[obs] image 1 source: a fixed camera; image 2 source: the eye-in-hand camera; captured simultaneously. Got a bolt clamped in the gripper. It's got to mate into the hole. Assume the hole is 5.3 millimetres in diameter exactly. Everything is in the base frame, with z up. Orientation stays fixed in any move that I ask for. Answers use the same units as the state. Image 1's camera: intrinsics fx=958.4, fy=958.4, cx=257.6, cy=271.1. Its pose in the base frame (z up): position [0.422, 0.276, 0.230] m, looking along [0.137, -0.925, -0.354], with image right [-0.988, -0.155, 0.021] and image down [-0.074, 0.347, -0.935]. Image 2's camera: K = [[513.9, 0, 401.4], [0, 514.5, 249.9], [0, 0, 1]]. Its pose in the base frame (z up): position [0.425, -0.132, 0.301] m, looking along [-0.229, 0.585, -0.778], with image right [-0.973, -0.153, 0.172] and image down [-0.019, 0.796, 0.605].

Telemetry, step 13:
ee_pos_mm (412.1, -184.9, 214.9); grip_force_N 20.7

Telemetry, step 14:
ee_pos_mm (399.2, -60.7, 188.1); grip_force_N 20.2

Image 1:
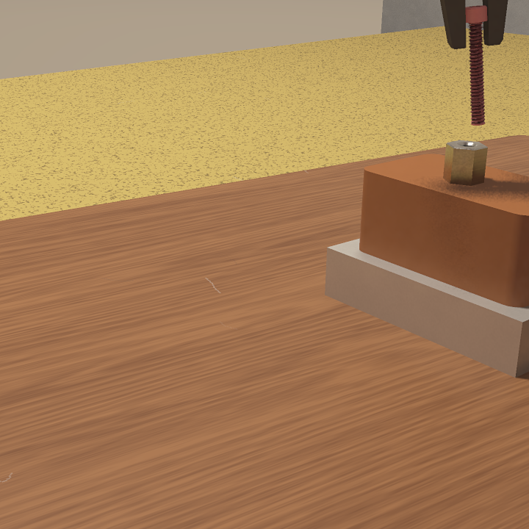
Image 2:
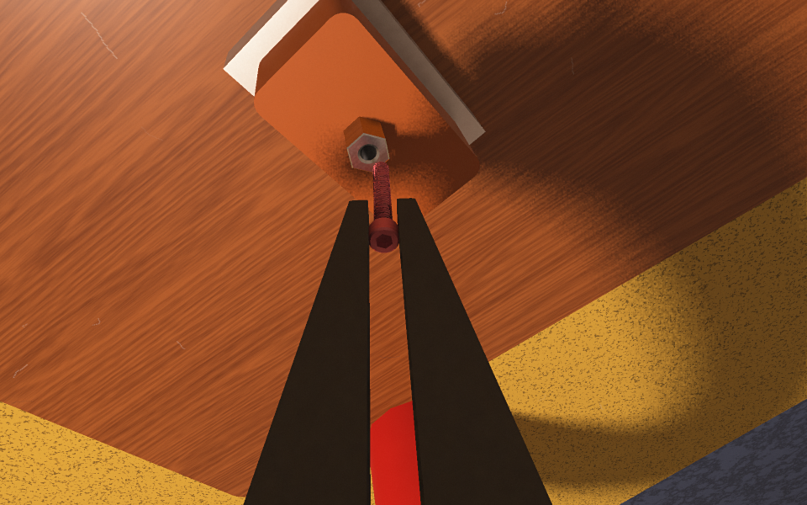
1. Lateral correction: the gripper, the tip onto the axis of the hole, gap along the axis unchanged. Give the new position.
(402.2, -61.6, 188.1)
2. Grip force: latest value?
20.2 N
